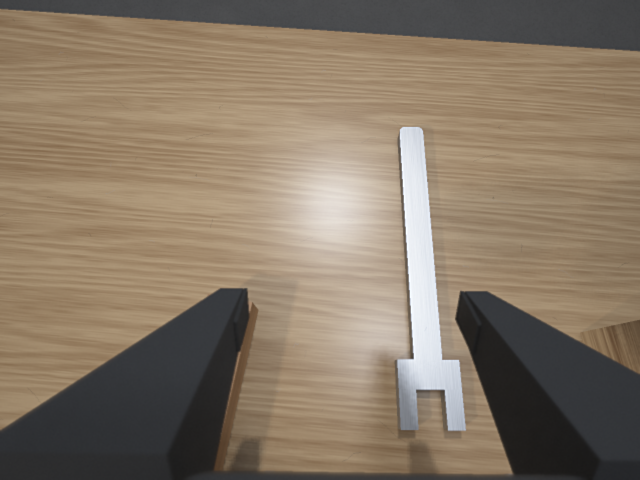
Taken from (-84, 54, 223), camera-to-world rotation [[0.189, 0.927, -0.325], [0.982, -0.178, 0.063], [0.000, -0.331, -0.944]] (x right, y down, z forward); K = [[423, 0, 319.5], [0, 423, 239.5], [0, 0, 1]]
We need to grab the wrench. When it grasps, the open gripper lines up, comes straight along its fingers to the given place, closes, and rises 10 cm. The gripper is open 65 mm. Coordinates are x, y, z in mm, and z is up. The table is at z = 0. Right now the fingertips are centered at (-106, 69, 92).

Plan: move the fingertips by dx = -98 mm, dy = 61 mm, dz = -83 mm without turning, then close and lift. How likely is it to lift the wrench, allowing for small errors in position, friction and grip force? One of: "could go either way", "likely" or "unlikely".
could go either way

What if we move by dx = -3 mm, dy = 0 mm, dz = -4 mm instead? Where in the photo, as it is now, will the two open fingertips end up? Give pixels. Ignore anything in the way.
(249, 295) and (450, 298)

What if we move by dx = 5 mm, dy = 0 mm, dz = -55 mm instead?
(270, 337) and (421, 339)
